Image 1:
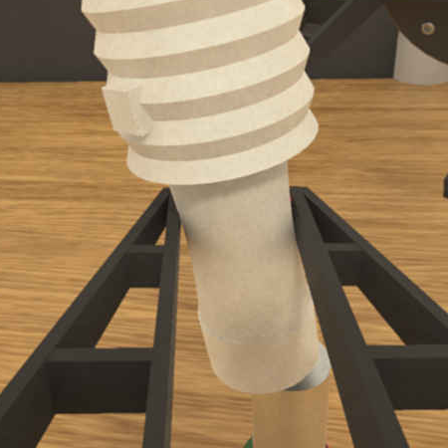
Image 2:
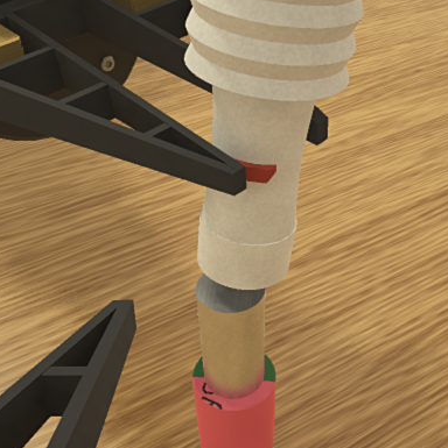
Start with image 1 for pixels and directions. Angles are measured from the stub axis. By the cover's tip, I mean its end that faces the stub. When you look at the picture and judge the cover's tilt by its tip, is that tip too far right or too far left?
The tip is too far right.

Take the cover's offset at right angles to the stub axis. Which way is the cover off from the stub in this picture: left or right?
left

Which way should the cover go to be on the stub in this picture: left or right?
right

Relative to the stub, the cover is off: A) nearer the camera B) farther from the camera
A
